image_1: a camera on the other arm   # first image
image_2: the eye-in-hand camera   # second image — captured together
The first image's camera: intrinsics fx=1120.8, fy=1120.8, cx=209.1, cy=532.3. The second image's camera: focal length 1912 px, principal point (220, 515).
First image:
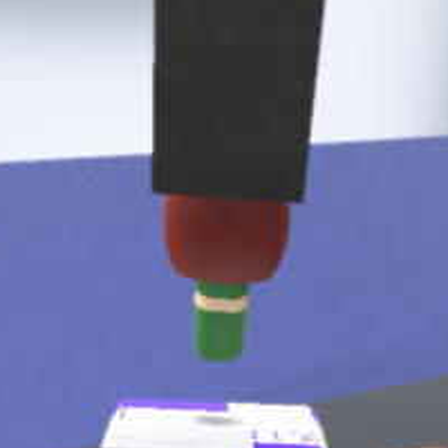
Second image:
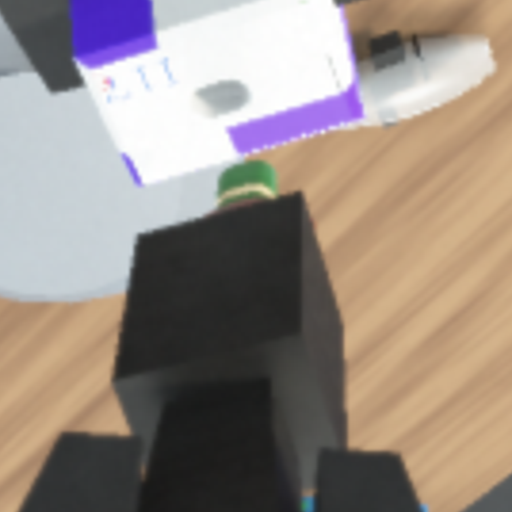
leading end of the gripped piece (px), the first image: (218, 353)
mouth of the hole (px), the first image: (222, 419)
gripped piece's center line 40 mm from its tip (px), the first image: (236, 57)
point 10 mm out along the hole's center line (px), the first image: (225, 347)
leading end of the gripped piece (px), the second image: (247, 178)
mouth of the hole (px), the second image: (219, 101)
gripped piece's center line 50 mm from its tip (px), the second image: (234, 388)
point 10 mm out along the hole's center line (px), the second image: (227, 160)
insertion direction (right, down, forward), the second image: [-0.09, -0.80, 0.59]
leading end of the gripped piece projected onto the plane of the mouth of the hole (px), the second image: (240, 130)
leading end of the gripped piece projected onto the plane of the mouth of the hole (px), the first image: (215, 409)
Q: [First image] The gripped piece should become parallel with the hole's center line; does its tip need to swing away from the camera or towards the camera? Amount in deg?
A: towards, 21.9°
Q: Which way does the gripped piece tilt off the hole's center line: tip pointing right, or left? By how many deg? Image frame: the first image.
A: left, 0.9°
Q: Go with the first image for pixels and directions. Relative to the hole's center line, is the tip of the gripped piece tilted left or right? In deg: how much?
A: left, 0.9°
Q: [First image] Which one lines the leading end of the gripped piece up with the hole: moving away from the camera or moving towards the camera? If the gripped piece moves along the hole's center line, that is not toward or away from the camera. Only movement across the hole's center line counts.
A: towards
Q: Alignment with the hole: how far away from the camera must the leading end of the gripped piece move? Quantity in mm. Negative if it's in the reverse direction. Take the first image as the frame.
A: -5.3
